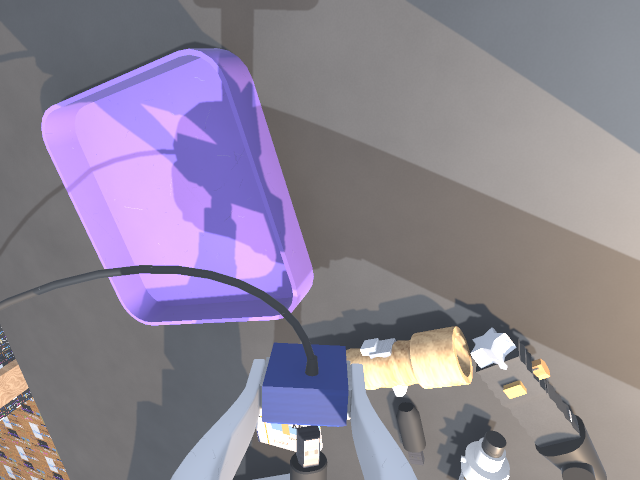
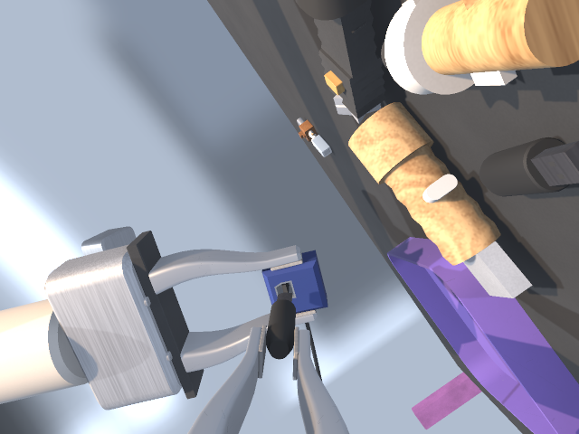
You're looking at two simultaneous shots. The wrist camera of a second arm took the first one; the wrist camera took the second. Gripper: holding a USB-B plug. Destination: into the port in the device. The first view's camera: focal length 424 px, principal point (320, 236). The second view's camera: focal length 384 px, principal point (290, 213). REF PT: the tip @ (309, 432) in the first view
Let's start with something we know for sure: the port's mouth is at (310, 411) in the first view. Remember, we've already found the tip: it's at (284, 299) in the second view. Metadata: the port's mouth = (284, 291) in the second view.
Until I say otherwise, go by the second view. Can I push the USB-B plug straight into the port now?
No. Roll the USB-B plug 16.5° counterclockwise, as seen from its tail end. Then guide it straight in.

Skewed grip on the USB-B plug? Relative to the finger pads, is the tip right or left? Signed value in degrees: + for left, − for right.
-0.8
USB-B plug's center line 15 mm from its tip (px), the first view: (308, 466)
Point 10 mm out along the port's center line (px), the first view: (309, 435)
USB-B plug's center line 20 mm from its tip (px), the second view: (282, 321)
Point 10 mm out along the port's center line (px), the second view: (284, 300)
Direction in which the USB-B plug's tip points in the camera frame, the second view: [0.04, -0.28, 0.96]
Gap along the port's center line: 9 mm
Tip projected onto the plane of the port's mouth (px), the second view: (285, 290)
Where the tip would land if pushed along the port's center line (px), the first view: (310, 411)

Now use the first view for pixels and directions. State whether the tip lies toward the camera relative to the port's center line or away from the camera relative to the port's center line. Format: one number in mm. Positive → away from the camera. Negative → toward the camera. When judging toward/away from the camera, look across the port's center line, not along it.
0
